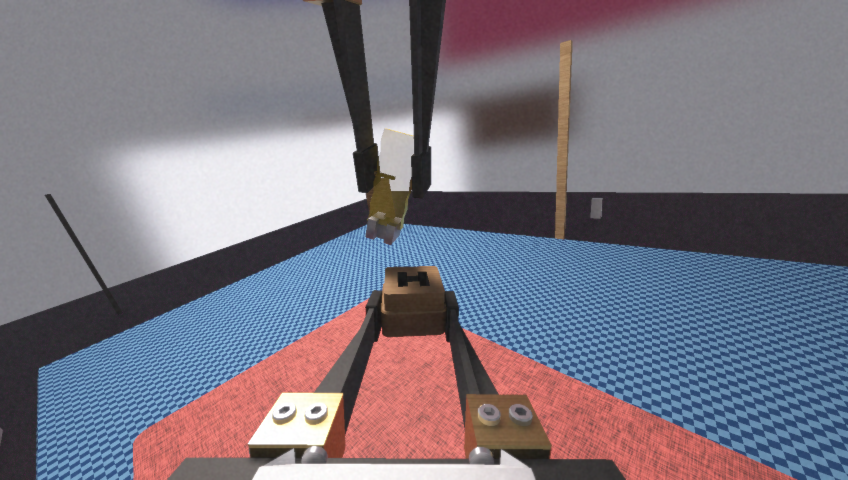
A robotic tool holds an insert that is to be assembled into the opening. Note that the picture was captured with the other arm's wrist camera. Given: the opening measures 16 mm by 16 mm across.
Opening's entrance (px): (413, 278)
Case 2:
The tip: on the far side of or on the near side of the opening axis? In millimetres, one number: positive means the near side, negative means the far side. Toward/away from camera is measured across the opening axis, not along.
-26
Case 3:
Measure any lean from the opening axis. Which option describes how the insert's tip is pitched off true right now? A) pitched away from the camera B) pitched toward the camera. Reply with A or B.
A
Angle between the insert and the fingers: 17°
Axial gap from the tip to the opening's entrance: 14 mm
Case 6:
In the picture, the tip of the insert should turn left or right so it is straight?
right
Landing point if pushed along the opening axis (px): (383, 258)
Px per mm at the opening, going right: 1.9
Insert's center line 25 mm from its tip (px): (390, 196)
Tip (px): (382, 237)
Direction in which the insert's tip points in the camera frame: [-0.23, 0.89, 0.38]
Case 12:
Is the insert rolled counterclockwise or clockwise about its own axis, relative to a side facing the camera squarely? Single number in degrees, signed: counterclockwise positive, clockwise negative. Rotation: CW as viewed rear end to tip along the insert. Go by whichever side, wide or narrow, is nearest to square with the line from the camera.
-15
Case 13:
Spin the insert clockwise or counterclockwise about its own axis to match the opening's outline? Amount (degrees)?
Counterclockwise, 18°
